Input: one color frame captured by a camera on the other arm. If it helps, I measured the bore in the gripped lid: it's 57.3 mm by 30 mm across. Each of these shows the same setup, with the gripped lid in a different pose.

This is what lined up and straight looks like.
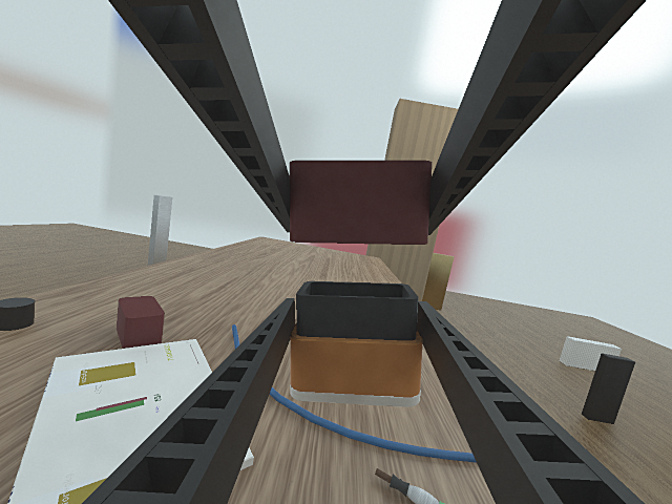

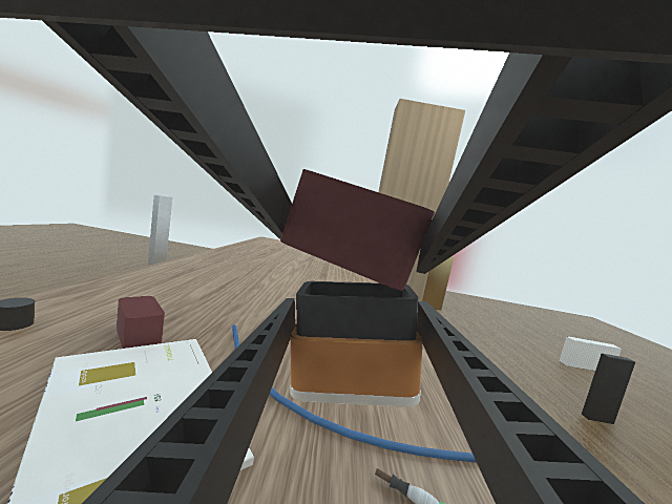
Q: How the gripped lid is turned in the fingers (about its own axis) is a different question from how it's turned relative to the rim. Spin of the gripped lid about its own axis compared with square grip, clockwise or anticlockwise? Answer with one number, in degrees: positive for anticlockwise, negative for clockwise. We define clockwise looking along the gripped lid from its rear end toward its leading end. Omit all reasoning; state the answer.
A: -5
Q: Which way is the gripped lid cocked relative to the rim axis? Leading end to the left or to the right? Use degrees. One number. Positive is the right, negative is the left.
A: -19
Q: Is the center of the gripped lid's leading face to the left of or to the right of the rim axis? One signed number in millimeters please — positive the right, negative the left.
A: -5.9
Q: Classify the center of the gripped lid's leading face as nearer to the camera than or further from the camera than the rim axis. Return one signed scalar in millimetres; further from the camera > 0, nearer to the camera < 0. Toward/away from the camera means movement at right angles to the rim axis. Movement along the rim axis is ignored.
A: -1.1
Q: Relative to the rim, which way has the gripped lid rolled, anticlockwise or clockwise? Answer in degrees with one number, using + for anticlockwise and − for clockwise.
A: -14
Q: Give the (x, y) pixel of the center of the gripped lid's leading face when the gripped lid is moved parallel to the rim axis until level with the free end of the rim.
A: [344, 289]
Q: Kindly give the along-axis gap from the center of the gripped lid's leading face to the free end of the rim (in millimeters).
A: 13.8

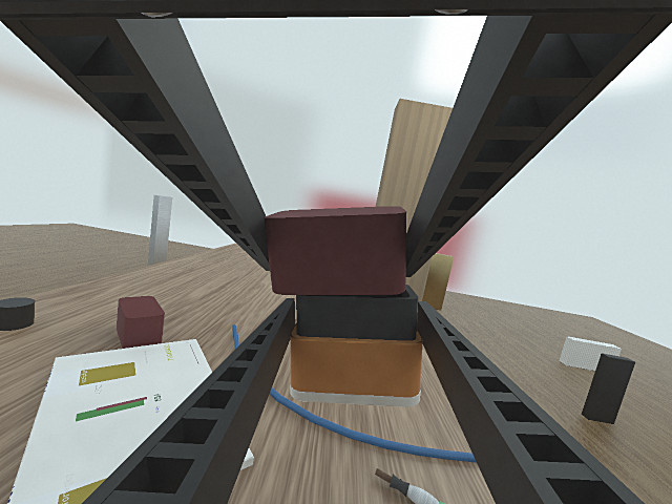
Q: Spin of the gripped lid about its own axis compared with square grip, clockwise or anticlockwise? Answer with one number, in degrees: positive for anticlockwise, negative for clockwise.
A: -3
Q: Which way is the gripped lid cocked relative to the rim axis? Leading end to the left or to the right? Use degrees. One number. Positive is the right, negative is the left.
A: 3
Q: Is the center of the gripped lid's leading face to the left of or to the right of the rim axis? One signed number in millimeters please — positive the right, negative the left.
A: -8.3
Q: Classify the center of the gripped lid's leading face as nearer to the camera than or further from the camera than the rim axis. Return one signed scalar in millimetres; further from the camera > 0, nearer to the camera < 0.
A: -0.5
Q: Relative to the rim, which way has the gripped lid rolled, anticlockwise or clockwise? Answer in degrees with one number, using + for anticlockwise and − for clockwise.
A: -3
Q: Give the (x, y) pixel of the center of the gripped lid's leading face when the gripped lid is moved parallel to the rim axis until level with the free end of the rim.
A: [339, 288]
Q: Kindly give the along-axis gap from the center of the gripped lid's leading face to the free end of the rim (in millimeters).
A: 3.8

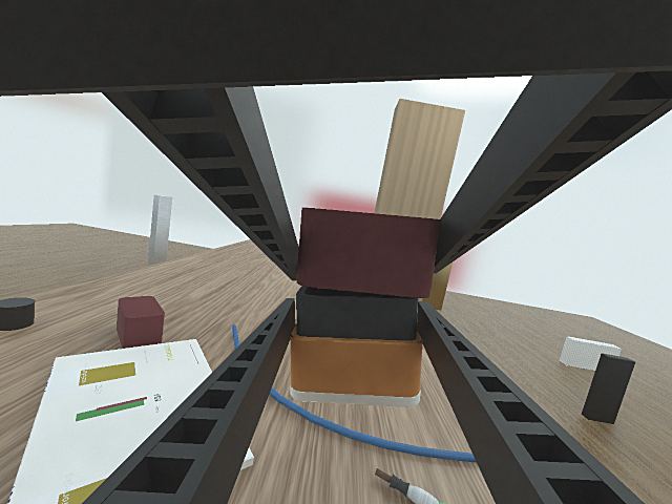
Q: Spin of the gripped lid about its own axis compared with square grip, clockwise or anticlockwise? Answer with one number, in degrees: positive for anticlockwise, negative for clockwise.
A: -5
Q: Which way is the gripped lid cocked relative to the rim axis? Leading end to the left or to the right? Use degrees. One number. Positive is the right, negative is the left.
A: -4
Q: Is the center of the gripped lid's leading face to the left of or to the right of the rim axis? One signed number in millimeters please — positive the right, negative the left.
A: 2.5
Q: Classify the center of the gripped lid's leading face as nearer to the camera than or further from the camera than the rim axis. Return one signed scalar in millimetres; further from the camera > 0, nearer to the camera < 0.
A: 0.4
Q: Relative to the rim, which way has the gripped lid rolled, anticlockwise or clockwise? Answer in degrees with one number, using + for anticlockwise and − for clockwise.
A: 1
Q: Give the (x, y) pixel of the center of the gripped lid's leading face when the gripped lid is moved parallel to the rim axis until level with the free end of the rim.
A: [361, 289]
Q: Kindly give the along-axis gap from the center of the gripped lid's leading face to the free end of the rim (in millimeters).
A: 2.8

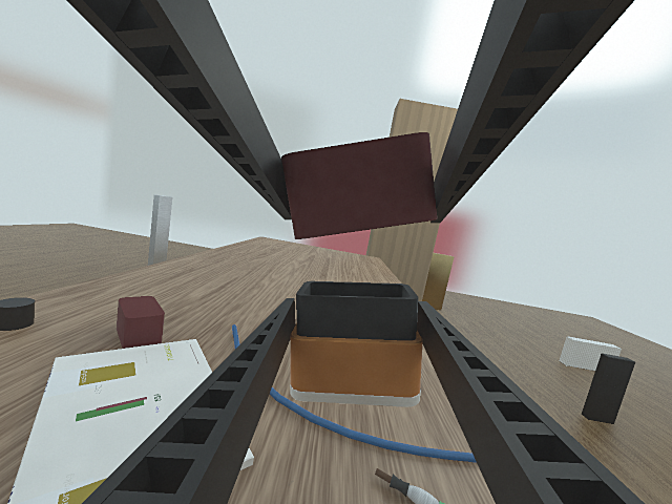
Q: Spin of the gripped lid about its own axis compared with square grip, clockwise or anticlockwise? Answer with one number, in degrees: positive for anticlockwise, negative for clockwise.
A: 8
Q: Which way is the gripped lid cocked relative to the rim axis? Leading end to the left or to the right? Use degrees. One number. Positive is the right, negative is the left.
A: 9
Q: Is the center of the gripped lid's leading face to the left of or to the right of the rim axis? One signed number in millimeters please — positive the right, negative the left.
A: 2.6
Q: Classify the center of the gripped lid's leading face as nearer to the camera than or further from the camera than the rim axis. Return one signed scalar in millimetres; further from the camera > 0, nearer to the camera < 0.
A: -4.2
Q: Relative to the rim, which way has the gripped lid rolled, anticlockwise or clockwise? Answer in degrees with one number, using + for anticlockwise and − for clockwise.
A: 2
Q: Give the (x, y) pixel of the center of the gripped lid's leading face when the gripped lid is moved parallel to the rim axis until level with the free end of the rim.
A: [361, 291]
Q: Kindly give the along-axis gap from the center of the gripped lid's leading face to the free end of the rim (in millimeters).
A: 30.6

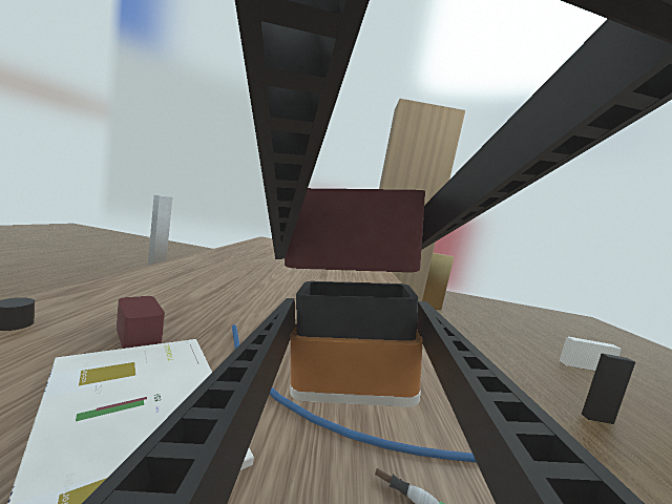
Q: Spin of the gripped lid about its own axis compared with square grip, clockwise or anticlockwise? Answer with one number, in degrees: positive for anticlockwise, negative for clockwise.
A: -23
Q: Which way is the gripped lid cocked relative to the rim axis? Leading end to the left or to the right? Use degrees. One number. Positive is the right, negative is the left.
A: 0
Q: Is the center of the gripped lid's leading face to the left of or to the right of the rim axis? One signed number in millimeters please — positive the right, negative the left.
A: -2.6
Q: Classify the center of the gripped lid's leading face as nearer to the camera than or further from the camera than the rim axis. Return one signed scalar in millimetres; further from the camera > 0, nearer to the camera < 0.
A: 0.0
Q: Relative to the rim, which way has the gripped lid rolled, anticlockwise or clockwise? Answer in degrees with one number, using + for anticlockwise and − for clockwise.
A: 0
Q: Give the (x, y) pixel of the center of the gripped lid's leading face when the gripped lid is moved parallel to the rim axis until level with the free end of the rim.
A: [351, 288]
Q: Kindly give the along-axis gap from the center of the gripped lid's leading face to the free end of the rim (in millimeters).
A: 13.0

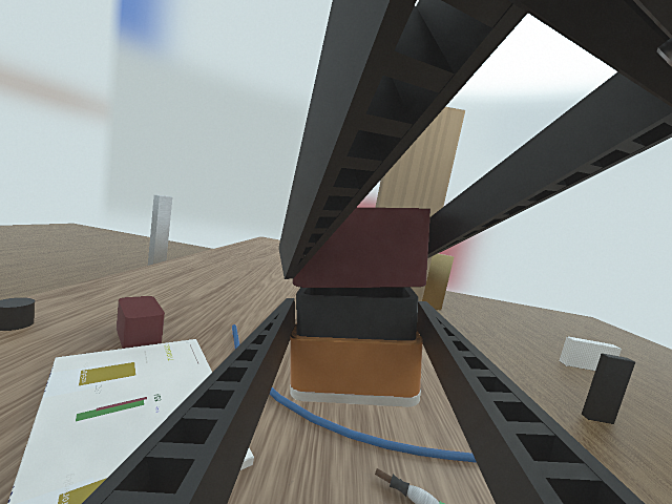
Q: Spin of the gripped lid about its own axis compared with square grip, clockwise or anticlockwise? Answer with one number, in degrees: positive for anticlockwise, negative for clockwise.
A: -25
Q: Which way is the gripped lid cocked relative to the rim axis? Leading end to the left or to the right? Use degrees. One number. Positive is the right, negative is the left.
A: 0
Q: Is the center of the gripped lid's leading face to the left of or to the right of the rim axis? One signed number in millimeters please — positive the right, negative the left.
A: 0.2
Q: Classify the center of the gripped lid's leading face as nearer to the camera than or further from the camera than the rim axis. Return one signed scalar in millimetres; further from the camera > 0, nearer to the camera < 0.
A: 0.2
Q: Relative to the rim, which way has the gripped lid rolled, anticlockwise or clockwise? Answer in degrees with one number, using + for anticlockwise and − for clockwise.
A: 8
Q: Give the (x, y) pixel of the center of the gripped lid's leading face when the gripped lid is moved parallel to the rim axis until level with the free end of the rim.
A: [356, 289]
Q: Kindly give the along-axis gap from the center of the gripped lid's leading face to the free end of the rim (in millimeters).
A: 5.2

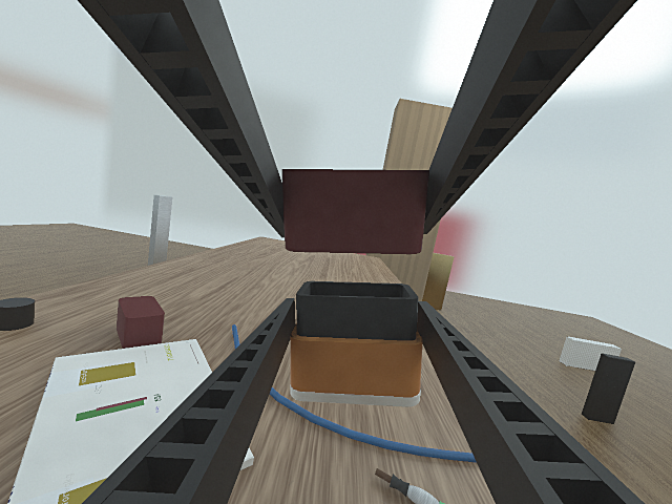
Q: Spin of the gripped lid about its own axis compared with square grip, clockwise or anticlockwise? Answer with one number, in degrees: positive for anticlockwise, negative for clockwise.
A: 0
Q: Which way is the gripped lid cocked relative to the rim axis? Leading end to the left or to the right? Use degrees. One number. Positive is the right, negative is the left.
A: 0
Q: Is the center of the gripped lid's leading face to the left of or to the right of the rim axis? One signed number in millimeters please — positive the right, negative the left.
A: -2.5
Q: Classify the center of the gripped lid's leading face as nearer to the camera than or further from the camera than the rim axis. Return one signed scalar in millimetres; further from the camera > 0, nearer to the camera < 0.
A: 0.1
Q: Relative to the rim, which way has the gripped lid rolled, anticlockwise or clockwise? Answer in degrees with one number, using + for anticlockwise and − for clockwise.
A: 2
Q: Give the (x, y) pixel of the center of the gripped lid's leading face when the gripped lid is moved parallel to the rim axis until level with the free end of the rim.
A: [351, 288]
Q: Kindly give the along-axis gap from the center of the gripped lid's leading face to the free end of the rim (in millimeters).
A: 22.7
